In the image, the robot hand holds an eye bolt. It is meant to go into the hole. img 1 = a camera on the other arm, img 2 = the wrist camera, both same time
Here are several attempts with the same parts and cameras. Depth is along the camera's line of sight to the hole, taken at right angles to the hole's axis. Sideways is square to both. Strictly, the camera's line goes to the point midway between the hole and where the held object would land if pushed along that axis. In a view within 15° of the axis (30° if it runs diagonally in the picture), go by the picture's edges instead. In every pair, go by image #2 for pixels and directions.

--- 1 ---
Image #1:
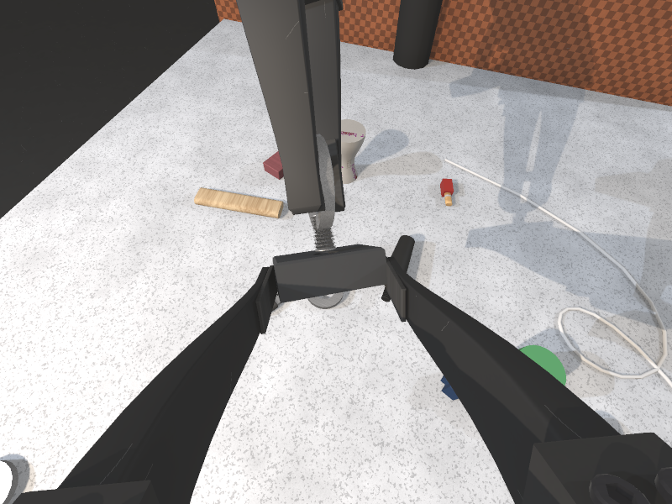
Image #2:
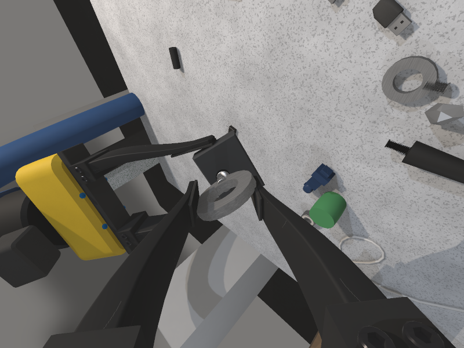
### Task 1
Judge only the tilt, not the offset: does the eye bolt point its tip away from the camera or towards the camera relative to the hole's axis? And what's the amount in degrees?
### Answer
0°

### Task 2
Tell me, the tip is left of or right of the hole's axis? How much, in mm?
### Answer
0 mm

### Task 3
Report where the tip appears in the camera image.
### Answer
(223, 177)

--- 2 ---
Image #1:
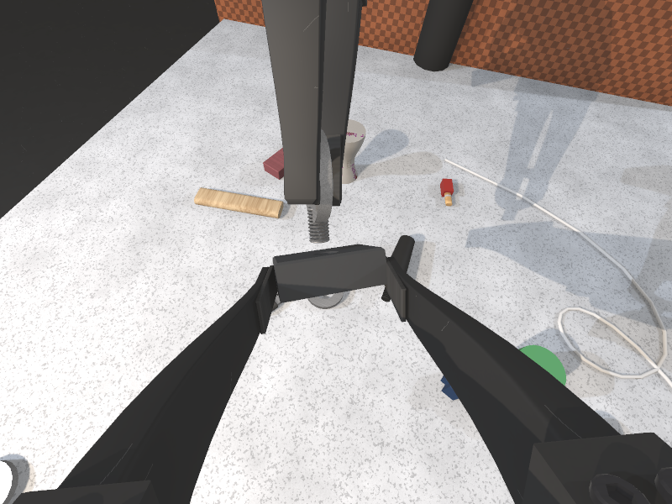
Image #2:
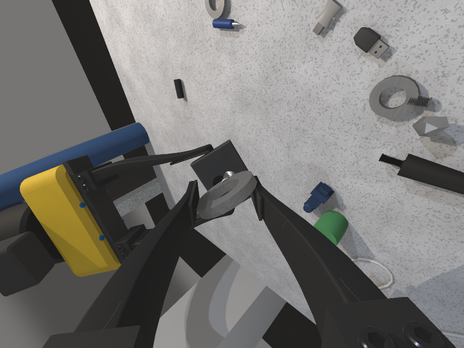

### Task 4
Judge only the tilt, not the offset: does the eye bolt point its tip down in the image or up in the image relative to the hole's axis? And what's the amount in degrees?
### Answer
8° up

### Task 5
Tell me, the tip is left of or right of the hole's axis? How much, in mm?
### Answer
8 mm right

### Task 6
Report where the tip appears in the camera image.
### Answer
(230, 177)

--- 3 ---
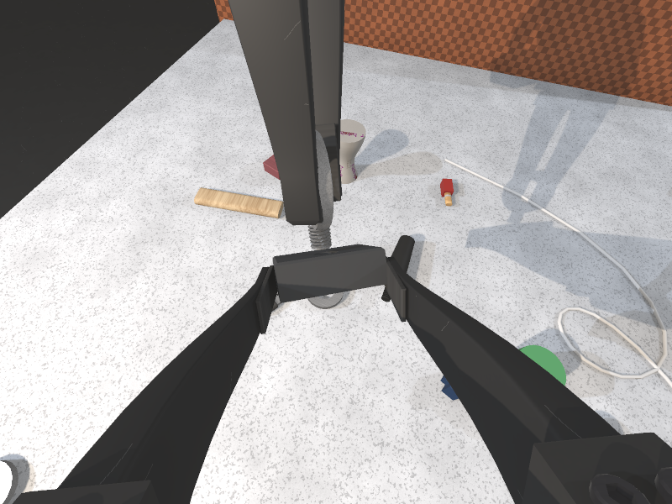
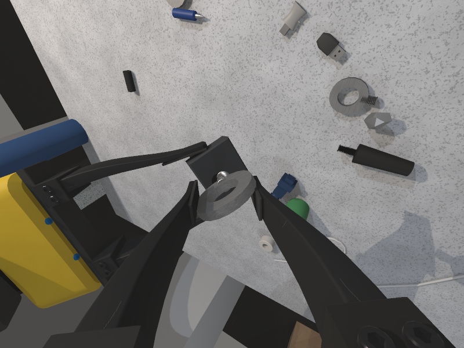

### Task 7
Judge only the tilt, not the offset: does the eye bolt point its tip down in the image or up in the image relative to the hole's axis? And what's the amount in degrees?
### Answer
7° up

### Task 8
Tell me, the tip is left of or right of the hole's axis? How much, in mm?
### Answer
3 mm right

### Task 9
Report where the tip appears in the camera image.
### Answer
(223, 177)

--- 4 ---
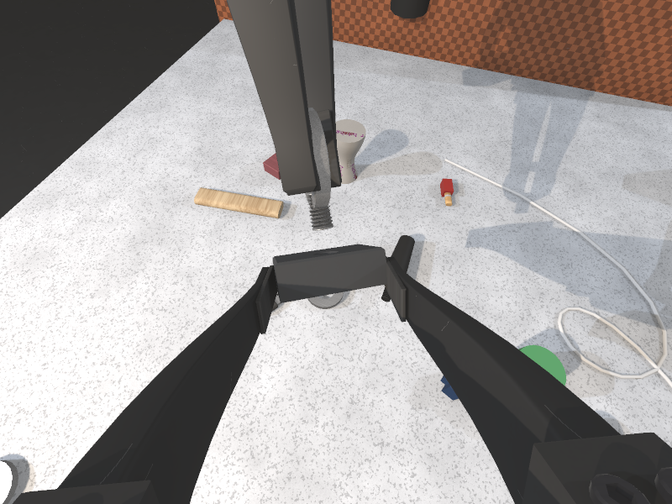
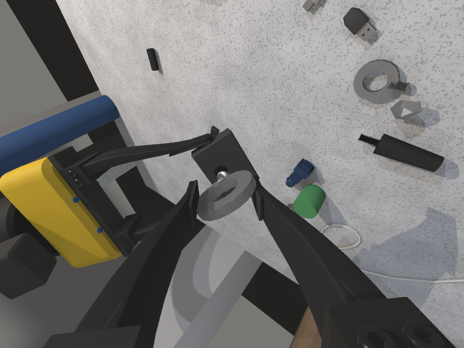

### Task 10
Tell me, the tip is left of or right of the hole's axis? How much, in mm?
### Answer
0 mm

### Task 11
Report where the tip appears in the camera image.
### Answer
(223, 177)
